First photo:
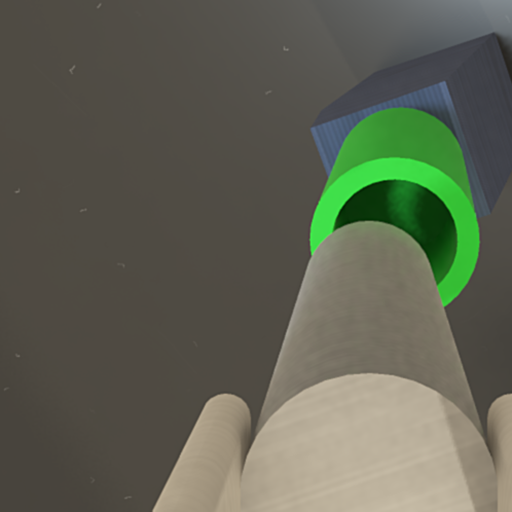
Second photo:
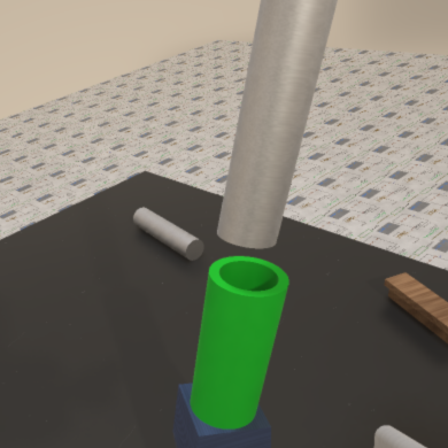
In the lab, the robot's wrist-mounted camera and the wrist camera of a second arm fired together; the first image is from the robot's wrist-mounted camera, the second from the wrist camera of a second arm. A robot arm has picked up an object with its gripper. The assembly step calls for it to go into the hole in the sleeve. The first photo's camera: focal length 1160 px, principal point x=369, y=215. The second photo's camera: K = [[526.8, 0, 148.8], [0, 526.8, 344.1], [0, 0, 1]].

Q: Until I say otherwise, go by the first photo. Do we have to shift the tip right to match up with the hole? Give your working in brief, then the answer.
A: Tip at x=369, y=284, hole at x=394, y=241
Gap along the axis ≈ 20.1 mm
Pushed straight in, it lands at x=373, y=258
Its miss has a component of 21.4 px left
Scale that way ≈ 4.71 px/mm
Offset = 21.4 / 4.71 = 4.5 mm
So: yes
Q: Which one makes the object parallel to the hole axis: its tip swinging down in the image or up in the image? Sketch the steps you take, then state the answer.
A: Tip at x=369, y=284
50 mm back along its center line: x=369, y=343
If it were straight, that would be at x=355, y=374
The difference has a component of 31.2 px up in the image
At about 6.18 px/mm, that's 31.2 / 6.18 = 5.0 mm
Its tail end leans asin(5.0 / 50) = 6° that way, so its tip points down in the image
So: up
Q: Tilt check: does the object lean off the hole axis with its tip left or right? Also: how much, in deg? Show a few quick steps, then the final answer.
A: Tip at x=369, y=284
50 mm back along its center line: x=369, y=343
If it were straight, that would be at x=355, y=374
The difference has a component of 13.9 px right
At about 6.51 px/mm, that's 13.9 / 6.51 = 2.1 mm
Its tail end leans asin(2.1 / 50) = 2° that way, so its tip points left
So: 2° left
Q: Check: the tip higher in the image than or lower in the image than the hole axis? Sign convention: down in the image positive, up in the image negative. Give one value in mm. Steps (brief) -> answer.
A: Tip at x=369, y=284, hole at x=394, y=241
Gap along the axis ≈ 20.1 mm
Pushed straight in, it lands at x=373, y=258
Its miss has a component of 17.3 px down in the image
Scale that way ≈ 4.57 px/mm
Offset = 17.3 / 4.57 = 3.8 mm
So: 3.8
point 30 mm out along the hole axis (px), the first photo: x=391, y=279
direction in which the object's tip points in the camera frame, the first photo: [0.00, -0.12, 0.99]
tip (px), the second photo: x=246, y=236
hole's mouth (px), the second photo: x=248, y=275
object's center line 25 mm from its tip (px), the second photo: x=259, y=176
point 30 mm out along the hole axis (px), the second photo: x=261, y=212
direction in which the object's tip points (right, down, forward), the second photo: [-0.11, 0.84, 0.53]
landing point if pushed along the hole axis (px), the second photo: x=238, y=278
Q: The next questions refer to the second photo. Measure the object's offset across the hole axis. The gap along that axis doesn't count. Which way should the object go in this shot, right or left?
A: It should go right.
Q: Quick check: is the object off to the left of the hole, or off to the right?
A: It's off to the left.
